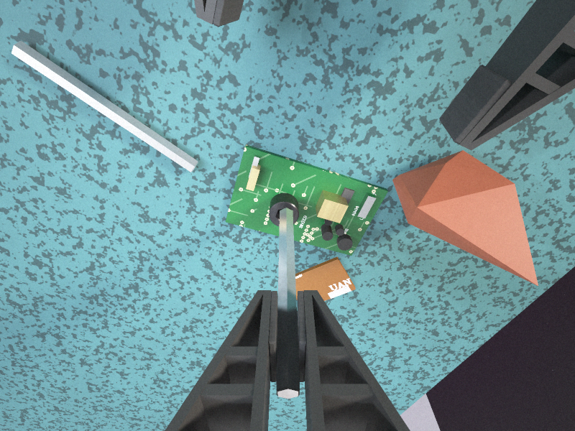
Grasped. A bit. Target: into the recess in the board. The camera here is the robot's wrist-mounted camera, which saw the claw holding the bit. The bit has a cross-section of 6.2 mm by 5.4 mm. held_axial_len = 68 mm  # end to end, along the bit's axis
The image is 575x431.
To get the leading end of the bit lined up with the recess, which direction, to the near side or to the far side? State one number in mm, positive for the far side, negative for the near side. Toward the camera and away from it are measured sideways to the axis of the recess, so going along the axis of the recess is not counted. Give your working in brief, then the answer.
Leading end at (286, 213), recess at (283, 215)
Gap along the axis ≈ 2.3 mm
Pushed straight in, it lands at (286, 210)
Its miss has a component of 5.0 px to the near side
Scale that way ≈ 2.04 px/mm
Offset = 5.0 / 2.04 = 2.5 mm
Answer: 2.5
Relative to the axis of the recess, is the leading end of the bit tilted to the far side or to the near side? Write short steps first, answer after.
If it were straight, the bit would be seen about 31° from end-on
It's seen about 37° from end-on
Its rear end leans 37 - 31 = 6° to the far side, so its leading end points to the near side
Answer: Near side
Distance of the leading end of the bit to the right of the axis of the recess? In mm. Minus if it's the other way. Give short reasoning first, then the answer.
Leading end at (286, 213), recess at (283, 215)
Gap along the axis ≈ 2.3 mm
Pushed straight in, it lands at (286, 210)
Its miss has a component of 2.2 px right
Scale that way ≈ 2.37 px/mm
Offset = 2.2 / 2.37 = 0.9 mm
Answer: 0.9
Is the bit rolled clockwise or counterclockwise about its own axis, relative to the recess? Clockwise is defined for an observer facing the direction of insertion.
Counterclockwise
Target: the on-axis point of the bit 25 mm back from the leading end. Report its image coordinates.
(286, 256)
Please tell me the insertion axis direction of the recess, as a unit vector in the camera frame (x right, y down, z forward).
[0.00, -0.52, 0.85]
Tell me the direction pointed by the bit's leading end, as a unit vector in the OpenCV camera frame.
[-0.01, -0.61, 0.79]
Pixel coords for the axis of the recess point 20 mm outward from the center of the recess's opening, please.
(283, 243)
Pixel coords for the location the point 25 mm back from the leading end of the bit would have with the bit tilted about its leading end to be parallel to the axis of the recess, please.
(285, 250)
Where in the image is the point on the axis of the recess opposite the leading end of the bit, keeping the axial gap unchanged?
(283, 218)
